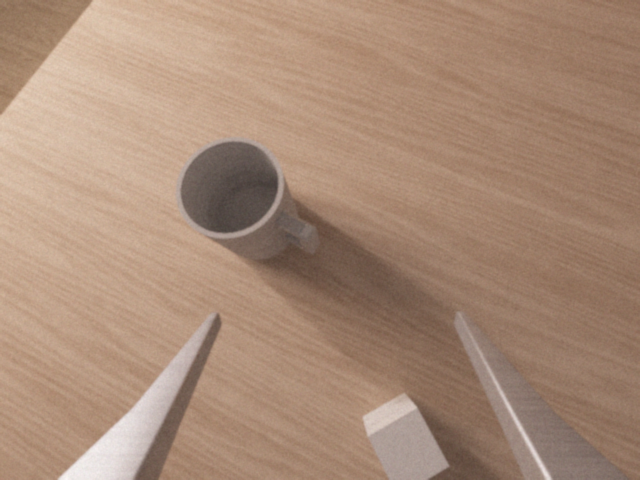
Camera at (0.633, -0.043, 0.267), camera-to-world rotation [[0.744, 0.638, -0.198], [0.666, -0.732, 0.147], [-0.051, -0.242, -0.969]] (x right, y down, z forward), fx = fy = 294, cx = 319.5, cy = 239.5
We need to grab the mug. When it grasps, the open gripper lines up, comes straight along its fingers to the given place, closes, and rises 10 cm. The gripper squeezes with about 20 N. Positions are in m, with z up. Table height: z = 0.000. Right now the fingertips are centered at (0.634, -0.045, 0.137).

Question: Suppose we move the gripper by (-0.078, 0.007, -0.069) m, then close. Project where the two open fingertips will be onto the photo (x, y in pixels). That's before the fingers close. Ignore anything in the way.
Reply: (190, 234) and (329, 232)

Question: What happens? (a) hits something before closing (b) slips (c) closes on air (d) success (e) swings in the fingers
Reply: b
